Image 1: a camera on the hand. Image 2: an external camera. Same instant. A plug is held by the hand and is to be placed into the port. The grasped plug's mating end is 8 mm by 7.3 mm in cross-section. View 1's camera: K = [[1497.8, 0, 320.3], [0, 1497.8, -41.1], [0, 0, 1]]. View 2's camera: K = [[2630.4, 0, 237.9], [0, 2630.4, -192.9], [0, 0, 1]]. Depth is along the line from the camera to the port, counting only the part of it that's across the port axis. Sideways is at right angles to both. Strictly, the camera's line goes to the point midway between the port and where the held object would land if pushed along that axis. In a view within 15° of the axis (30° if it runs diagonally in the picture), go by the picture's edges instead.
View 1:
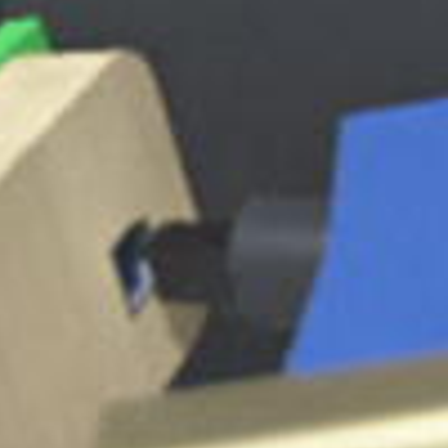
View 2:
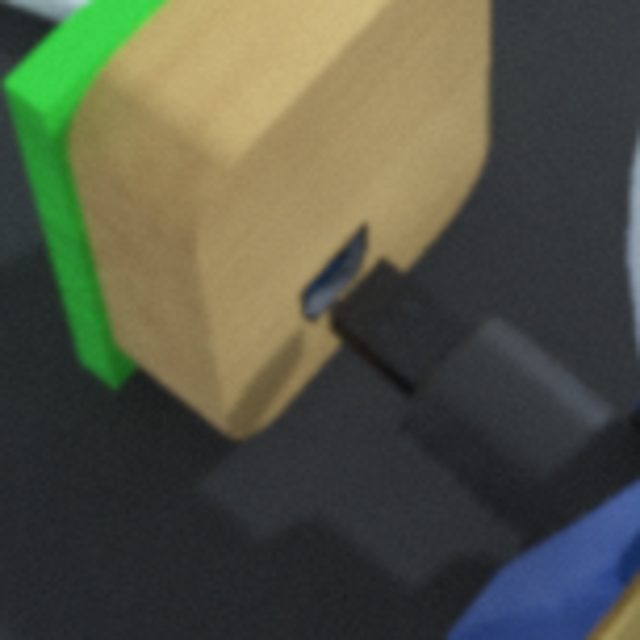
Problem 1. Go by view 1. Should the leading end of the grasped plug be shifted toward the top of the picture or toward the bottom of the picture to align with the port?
down
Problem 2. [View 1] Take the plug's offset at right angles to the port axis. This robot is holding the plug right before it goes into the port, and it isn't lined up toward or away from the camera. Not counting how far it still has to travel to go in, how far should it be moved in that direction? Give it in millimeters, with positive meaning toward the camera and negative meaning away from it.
+1.2 mm
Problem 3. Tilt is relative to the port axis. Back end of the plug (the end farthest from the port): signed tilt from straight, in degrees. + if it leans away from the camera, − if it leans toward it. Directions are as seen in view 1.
2°
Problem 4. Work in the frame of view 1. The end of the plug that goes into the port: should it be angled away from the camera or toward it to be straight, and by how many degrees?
Away from the camera, 2°
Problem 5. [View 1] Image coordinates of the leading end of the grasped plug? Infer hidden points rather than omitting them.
(160, 256)
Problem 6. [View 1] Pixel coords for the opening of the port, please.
(137, 263)
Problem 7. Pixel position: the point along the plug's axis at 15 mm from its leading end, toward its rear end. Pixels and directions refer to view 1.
(274, 260)
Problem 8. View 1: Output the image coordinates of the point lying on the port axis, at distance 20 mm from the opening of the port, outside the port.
(287, 265)
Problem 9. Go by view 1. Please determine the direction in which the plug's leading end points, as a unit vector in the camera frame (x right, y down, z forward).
[-0.93, 0.04, 0.36]
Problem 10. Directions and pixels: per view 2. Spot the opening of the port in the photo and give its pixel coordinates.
(335, 277)
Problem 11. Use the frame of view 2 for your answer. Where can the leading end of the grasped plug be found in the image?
(355, 298)
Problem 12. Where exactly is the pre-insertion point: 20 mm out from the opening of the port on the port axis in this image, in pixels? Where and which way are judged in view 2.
(498, 399)
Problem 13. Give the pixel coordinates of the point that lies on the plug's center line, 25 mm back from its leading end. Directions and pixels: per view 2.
(553, 464)
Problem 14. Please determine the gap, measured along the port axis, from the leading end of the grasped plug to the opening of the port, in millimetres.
2.5 mm
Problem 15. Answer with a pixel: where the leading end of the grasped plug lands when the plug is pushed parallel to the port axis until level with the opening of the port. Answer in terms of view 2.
(335, 283)
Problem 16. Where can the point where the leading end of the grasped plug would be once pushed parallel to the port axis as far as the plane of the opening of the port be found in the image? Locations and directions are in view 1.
(142, 256)
